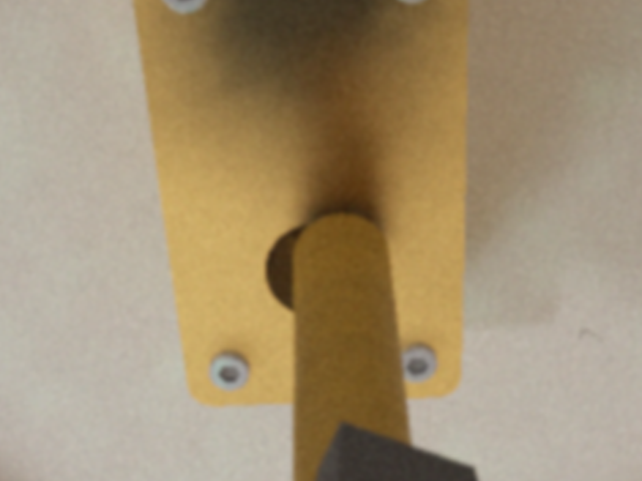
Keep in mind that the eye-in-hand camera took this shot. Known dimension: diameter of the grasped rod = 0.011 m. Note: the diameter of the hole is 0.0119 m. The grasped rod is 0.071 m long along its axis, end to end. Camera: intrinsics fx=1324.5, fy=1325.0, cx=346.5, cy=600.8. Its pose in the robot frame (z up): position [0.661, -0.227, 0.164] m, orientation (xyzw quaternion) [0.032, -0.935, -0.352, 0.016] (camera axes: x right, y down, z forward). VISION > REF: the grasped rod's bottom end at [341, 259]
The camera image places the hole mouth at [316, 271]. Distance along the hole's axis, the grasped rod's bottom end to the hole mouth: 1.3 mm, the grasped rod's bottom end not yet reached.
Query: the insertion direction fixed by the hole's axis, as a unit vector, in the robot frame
[0.00, 0.00, -1.00]

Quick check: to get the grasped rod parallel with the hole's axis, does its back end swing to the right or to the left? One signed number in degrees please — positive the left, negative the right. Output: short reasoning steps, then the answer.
Tip at [341, 259]
30 mm back along its center line: [350, 402]
If it were straight, that would be at [343, 404]
The difference has a component of 6.6 px to the right
At about 10.36 px/mm, that's 6.6 / 10.36 = 0.6 mm
Its back end leans asin(0.6 / 30) = 1° that way, so its tip points to the left
Answer: 1

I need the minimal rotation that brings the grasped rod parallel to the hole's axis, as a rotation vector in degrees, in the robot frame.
[0, 1, 0]

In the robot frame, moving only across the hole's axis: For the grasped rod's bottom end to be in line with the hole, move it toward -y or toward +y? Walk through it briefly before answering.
Move to the right ≈ -2.9 mm, along [-1.00, -0.06, 0.00]
Move away from the viewer ≈ 2.2 mm, along [-0.06, 1.00, 0.00]
y: -2.9 × -0.06 + 2.2 × 1.0 = 2.4 mm
Answer: +y

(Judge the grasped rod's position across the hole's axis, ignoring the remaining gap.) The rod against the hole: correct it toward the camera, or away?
away

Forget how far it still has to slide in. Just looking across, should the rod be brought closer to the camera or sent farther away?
farther away

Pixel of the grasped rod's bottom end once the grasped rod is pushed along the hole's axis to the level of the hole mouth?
[341, 254]

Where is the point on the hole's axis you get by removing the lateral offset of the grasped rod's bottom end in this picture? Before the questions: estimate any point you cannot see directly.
[315, 277]

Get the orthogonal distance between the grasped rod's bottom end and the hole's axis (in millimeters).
3.7 mm
